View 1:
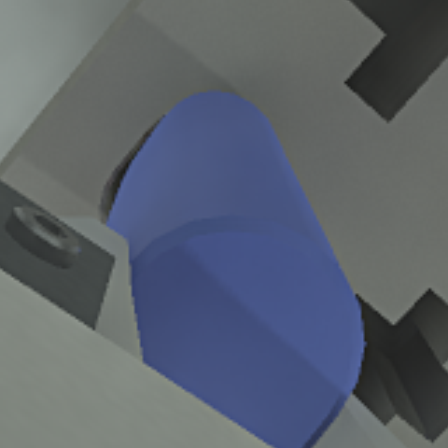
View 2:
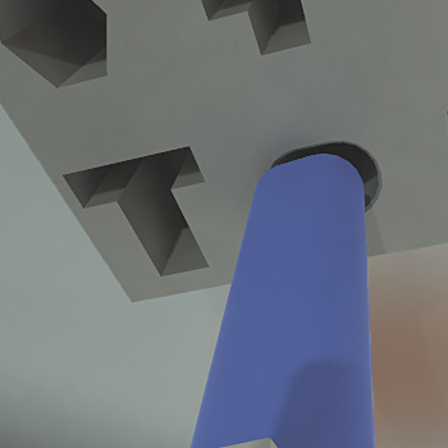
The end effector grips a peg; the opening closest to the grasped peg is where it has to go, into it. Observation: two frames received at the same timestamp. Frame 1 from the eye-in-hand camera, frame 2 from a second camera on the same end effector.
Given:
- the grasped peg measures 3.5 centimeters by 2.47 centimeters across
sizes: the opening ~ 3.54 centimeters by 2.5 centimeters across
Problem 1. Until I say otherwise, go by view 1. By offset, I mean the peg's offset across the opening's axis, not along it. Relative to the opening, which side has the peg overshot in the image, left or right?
Right
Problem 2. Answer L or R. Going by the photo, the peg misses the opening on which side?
R
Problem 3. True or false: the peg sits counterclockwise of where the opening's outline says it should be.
True.
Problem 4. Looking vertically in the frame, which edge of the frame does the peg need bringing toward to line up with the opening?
The bottom edge
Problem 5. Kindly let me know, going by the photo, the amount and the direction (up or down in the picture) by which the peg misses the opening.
Up, 4 mm
